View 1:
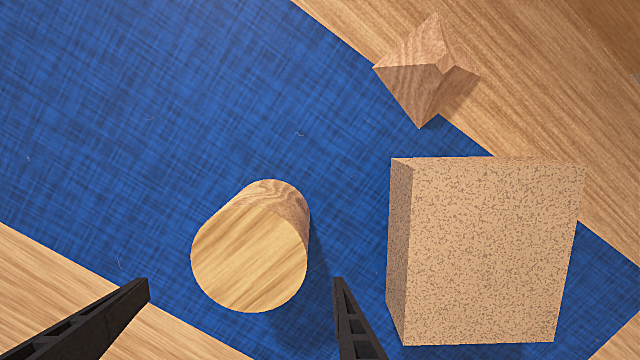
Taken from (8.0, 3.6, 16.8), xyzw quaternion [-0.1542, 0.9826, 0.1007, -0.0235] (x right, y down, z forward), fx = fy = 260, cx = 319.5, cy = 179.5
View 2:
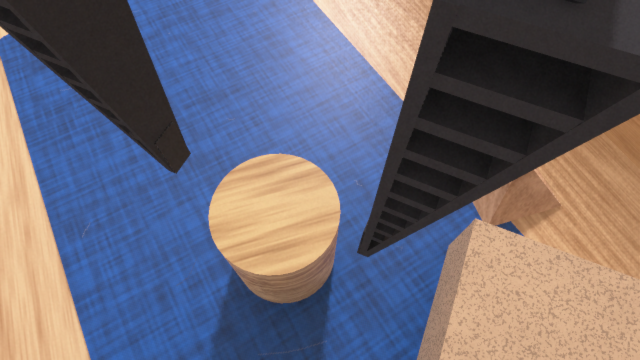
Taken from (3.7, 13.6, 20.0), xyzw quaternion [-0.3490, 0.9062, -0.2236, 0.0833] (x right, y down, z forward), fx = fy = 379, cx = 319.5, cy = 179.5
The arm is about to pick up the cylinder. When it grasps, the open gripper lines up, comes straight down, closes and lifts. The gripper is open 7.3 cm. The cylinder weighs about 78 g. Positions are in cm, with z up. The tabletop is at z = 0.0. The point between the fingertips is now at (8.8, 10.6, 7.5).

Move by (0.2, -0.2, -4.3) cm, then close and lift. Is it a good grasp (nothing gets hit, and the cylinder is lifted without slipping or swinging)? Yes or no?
Yes

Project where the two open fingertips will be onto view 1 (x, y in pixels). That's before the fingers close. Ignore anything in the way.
(195, 237) and (325, 237)

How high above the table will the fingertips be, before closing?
3.1 cm
